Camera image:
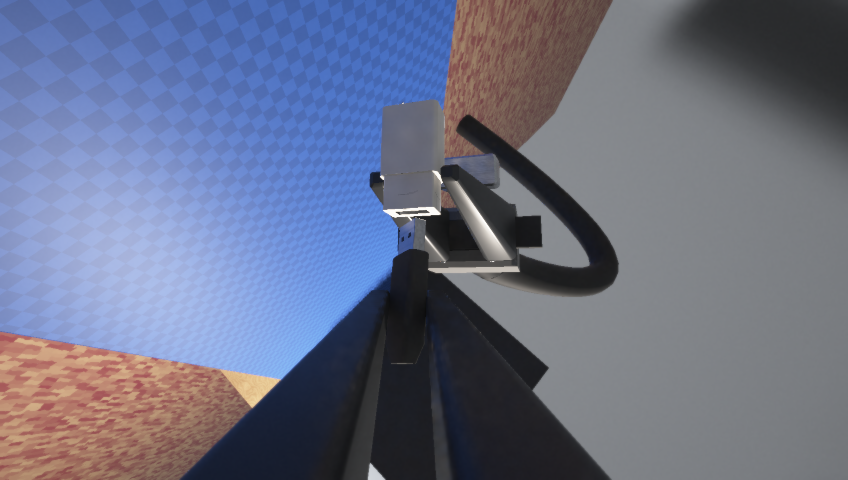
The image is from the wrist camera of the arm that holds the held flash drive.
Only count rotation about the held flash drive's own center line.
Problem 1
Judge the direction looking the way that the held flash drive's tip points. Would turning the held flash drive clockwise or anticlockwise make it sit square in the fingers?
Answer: Anticlockwise
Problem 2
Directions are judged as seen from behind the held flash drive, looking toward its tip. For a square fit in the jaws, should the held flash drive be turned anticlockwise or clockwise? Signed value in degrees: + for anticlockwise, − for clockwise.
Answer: +28
